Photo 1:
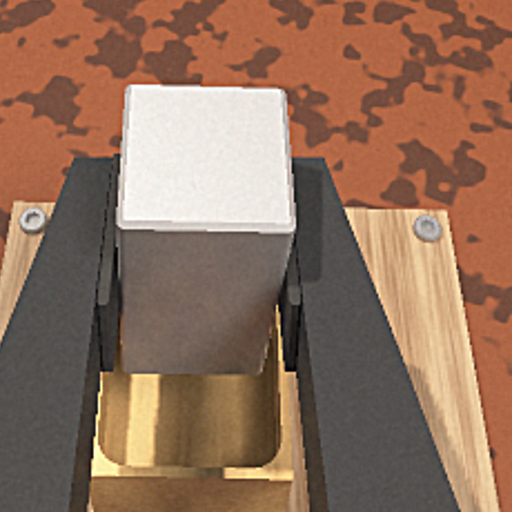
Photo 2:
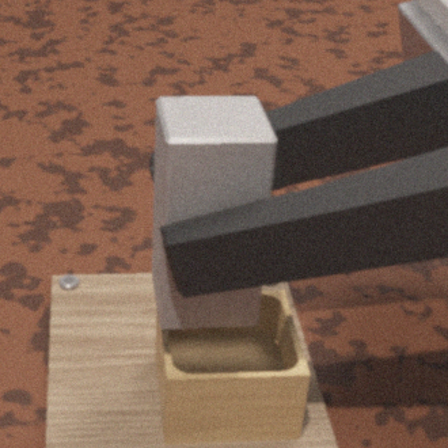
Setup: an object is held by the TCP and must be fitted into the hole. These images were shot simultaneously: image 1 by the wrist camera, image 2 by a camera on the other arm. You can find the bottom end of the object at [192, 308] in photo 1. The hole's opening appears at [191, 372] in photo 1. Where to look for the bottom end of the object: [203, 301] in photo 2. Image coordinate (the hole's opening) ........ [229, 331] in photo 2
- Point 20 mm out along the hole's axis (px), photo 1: [190, 325]
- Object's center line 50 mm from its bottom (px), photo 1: [206, 155]
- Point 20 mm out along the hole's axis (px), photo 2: [235, 270]
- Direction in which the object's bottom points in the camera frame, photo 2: [-0.05, 0.84, 0.54]
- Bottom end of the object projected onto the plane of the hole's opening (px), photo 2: [201, 332]
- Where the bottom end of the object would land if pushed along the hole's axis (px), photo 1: [192, 332]
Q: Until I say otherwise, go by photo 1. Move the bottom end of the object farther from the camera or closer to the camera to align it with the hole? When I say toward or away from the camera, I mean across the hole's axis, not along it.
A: Closer
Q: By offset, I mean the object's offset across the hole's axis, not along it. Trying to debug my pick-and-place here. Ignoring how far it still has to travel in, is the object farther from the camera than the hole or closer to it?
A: Farther
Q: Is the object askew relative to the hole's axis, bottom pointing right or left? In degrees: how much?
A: Left, 2°
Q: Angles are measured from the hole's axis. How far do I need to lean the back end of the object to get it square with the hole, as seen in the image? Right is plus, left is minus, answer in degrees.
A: -2°
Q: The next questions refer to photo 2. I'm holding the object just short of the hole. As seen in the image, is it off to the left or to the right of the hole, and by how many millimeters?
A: To the left, 7.5 mm
